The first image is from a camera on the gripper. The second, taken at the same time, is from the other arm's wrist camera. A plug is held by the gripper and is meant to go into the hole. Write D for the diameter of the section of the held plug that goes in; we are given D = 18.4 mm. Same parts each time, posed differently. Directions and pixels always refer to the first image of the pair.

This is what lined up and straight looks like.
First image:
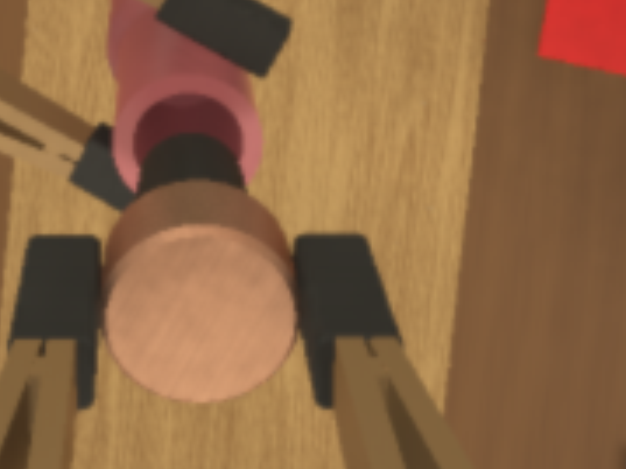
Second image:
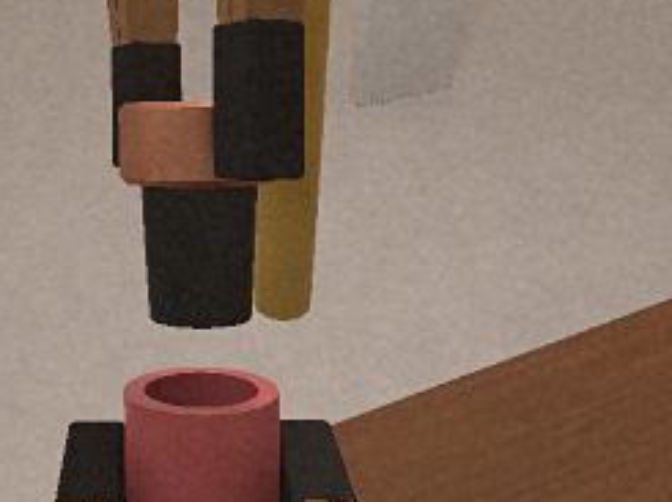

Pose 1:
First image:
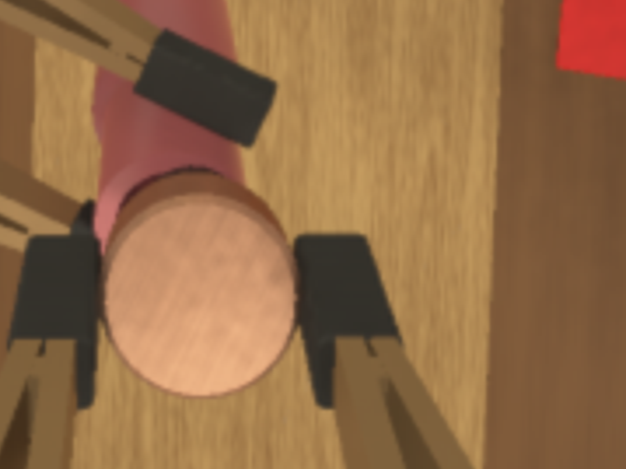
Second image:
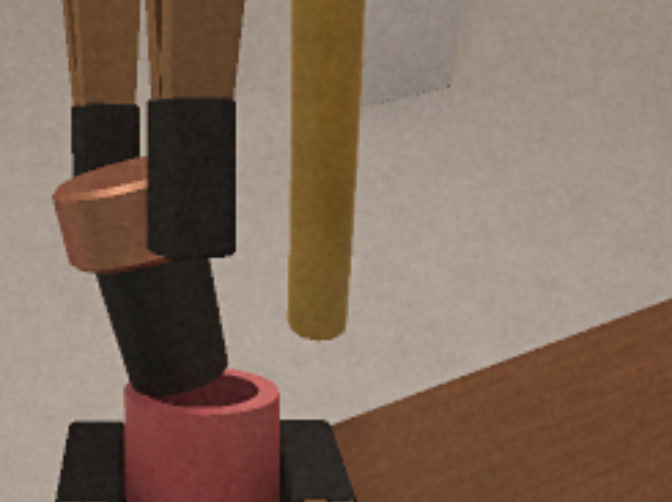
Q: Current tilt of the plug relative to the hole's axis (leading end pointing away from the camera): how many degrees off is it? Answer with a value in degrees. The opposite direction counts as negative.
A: 14
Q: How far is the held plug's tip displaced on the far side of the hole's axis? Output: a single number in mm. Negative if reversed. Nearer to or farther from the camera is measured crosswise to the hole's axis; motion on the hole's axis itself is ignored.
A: -2.3

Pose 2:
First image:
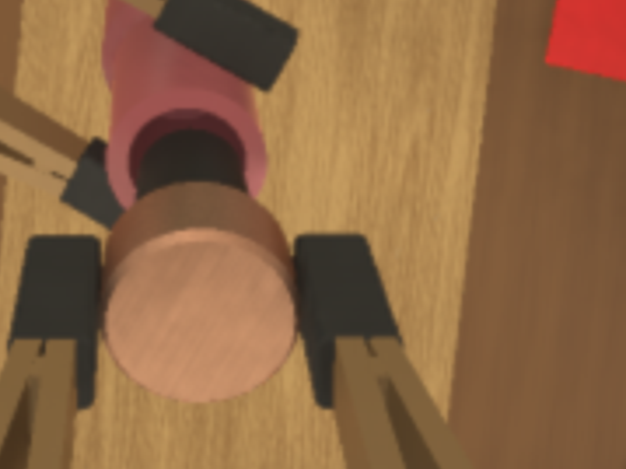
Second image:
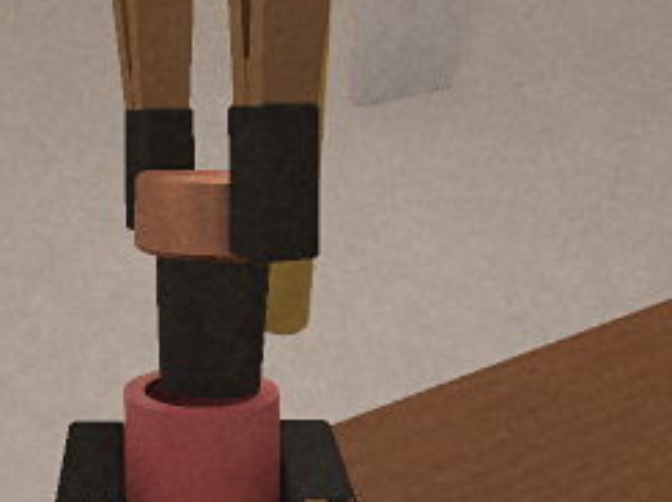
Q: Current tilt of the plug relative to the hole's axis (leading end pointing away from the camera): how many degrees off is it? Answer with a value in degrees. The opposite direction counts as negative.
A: -2
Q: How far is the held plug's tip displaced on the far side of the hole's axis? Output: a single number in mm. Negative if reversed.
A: 2.1
